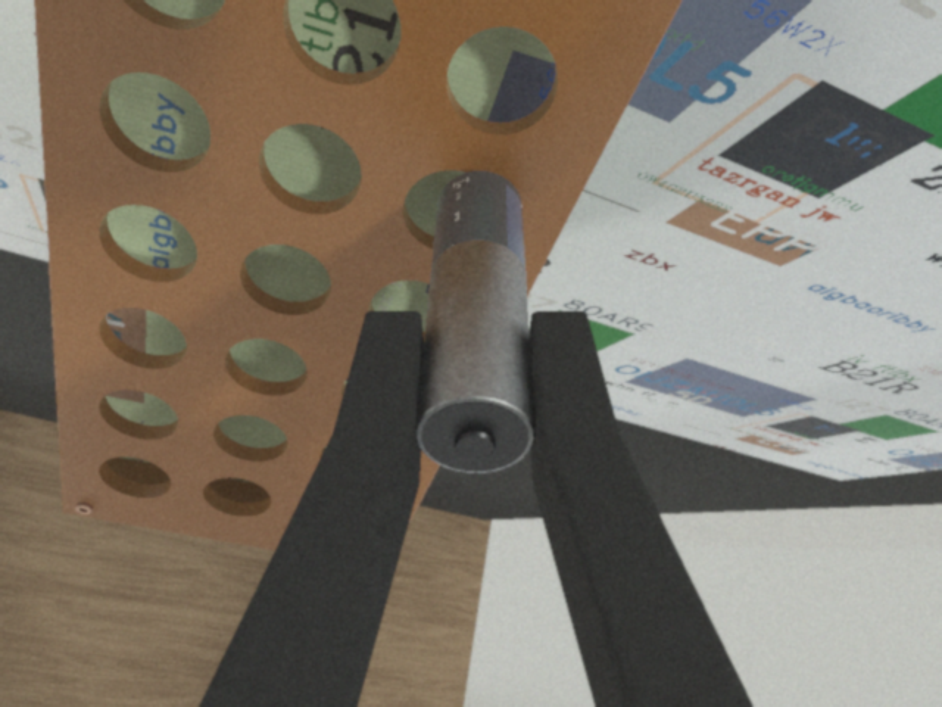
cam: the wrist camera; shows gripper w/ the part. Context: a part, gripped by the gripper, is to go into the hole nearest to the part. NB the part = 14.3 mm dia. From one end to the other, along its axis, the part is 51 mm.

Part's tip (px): [479, 207]
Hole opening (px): [451, 213]
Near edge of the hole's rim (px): [451, 170]
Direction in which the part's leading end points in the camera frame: [0.01, -0.69, 0.72]
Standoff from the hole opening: 2.3 mm
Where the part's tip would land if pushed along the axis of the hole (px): [479, 199]

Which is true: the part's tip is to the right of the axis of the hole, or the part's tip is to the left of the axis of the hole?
Right

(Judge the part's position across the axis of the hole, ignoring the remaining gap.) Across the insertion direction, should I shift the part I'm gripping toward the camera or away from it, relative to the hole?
I should shift it away from the camera.

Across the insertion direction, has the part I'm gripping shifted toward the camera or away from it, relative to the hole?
It has shifted toward the camera.
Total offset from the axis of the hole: 5.6 mm
